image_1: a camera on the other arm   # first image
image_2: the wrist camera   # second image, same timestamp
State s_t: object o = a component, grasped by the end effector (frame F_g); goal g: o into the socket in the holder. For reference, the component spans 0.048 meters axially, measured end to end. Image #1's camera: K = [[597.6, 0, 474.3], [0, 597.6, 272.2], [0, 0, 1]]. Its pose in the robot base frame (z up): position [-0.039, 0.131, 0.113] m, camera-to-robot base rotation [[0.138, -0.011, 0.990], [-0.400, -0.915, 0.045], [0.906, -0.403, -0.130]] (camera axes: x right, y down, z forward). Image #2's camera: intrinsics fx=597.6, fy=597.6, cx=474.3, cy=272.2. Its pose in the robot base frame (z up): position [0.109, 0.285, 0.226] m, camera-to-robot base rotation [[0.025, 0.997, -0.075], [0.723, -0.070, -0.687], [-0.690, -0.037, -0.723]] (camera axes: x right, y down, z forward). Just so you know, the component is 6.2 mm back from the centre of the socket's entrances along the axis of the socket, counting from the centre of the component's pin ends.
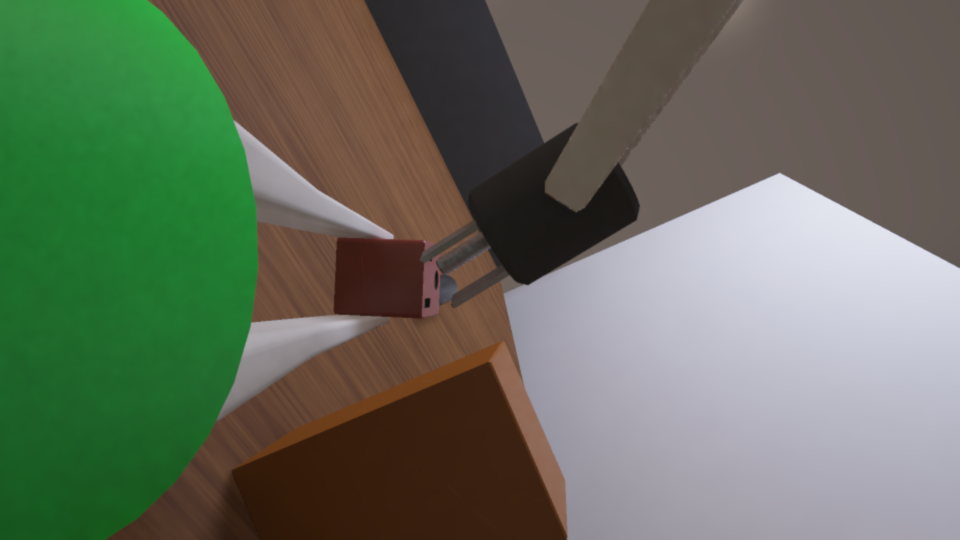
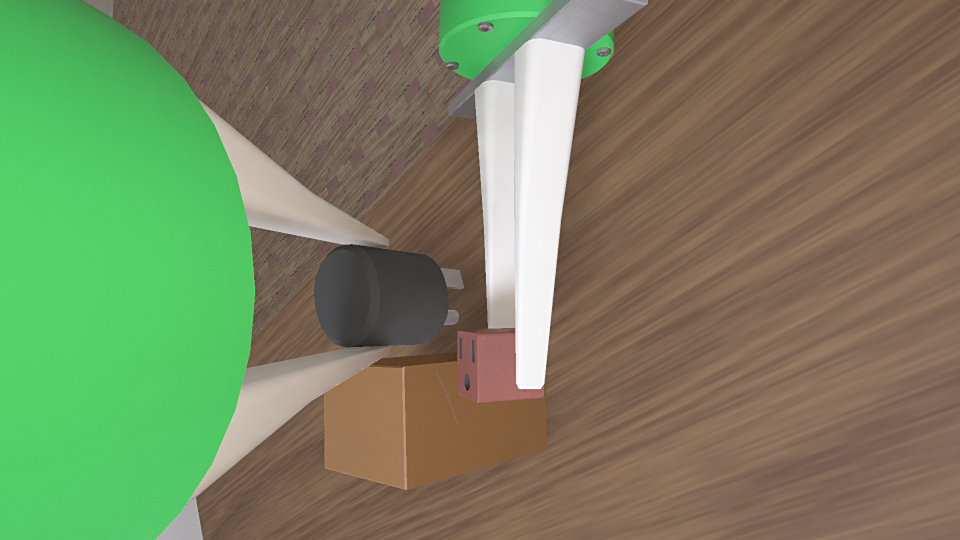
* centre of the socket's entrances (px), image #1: (432, 279)
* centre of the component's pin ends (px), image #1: (438, 274)
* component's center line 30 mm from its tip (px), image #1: (545, 208)
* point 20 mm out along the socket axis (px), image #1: (503, 282)
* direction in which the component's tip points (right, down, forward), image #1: [-0.84, 0.52, 0.15]
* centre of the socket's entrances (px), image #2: (467, 364)
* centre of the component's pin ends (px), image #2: (450, 300)
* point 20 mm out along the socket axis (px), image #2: (409, 367)
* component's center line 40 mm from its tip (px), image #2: (362, 295)
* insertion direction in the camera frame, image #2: [0.94, 0.00, 0.35]
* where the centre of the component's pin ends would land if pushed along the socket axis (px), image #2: (467, 300)
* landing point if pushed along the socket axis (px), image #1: (413, 273)
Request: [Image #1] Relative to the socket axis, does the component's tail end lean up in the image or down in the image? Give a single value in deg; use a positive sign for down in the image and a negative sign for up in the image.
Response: -33.2
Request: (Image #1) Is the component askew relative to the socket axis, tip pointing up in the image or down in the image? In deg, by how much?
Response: down, 33.2°
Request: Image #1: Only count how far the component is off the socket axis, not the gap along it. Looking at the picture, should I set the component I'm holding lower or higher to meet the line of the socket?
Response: lower
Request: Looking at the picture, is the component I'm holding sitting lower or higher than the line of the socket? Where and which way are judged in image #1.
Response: higher
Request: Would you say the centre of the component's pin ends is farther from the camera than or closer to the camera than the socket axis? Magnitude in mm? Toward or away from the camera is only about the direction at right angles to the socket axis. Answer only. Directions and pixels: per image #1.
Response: closer, 21.9 mm
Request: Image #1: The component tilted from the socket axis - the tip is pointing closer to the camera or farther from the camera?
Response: farther
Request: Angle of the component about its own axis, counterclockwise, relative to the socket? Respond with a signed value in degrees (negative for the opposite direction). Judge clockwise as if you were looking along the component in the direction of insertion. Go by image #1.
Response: 19.3
